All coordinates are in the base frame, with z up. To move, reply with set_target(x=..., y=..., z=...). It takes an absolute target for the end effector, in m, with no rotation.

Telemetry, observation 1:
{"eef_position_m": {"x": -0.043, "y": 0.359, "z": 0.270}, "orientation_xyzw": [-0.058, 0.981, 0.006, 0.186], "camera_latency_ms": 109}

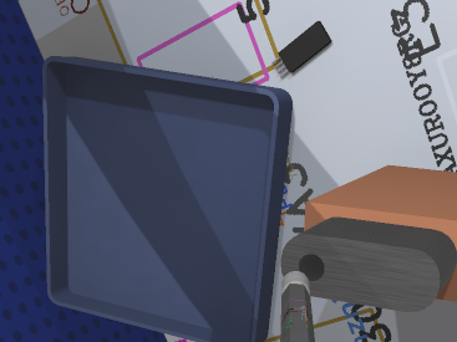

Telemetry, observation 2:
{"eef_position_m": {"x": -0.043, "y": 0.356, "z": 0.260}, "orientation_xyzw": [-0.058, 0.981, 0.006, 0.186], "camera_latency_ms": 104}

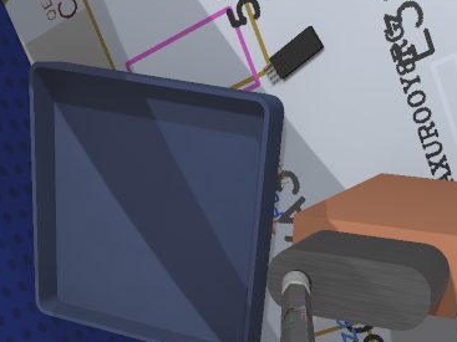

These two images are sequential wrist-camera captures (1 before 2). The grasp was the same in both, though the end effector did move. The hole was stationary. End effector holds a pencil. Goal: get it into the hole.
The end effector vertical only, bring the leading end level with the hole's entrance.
set_target(x=-0.043, y=0.356, z=0.259)
